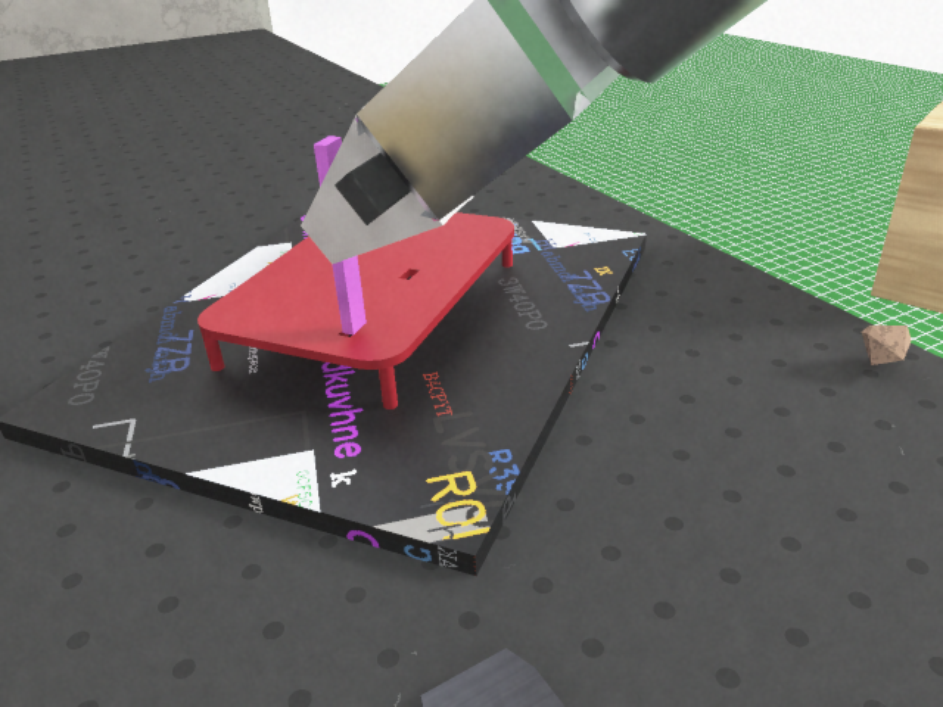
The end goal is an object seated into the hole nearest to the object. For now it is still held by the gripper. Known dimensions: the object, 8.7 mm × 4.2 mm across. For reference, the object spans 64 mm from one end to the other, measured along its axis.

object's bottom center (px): (354, 327)
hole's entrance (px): (350, 329)
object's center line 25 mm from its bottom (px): (344, 261)
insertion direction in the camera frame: [0.04, 0.85, 0.53]
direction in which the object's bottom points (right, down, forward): [0.04, 0.84, 0.54]
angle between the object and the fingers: 51.2°
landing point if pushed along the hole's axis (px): (355, 333)
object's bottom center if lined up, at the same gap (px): (349, 323)
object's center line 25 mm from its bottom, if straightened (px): (344, 261)
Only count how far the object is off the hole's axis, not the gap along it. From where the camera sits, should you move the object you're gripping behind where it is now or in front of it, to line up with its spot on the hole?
Behind
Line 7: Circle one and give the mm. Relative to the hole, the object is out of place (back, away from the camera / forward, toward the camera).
Forward, toward the camera, 3 mm
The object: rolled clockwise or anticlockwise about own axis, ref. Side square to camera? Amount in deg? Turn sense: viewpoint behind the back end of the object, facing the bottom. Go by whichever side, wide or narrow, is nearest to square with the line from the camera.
33.8° clockwise
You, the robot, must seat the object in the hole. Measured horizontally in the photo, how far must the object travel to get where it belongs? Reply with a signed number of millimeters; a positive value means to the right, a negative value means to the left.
-1 mm
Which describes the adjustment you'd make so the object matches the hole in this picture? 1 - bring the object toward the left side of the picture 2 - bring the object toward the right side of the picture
1
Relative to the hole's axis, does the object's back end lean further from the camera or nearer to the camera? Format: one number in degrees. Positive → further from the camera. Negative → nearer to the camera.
-0.2
